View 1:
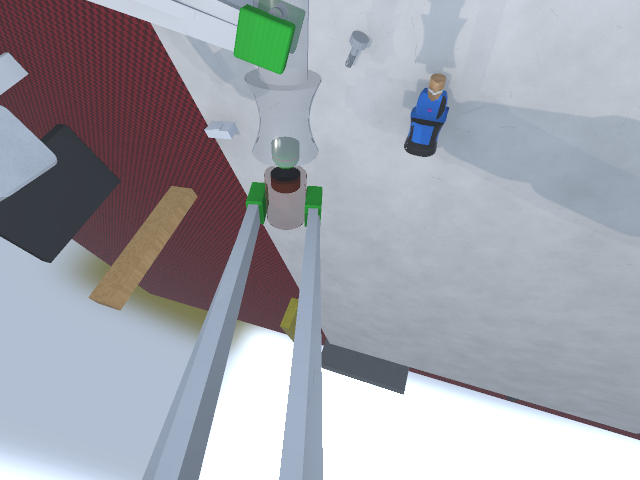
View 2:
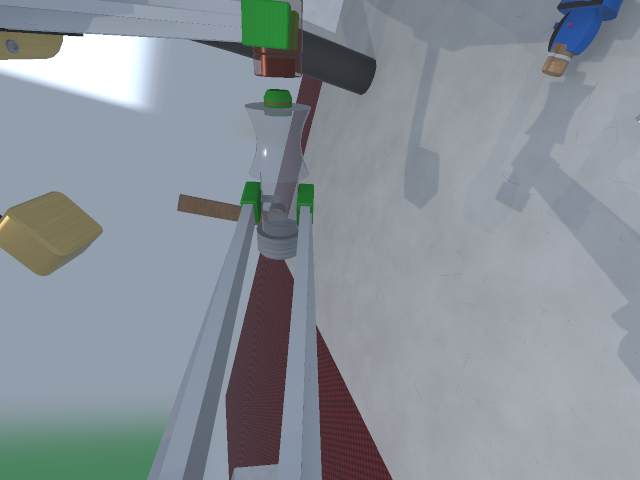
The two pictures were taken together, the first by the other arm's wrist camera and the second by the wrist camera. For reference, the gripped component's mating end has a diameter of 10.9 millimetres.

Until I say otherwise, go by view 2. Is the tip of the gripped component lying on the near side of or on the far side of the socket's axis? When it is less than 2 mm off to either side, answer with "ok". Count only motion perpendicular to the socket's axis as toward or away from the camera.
ok

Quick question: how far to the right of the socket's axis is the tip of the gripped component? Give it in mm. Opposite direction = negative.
-0.3

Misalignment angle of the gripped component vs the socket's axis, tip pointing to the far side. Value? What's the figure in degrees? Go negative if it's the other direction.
1
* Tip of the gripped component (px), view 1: (285, 163)
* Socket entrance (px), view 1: (285, 173)
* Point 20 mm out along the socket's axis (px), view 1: (284, 126)
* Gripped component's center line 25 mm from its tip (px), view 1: (284, 99)
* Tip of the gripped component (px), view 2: (277, 90)
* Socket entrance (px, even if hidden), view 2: (278, 75)
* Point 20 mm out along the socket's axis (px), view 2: (279, 131)
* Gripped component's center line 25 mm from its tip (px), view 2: (279, 155)
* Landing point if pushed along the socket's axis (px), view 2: (277, 75)
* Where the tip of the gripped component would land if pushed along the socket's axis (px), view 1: (286, 173)
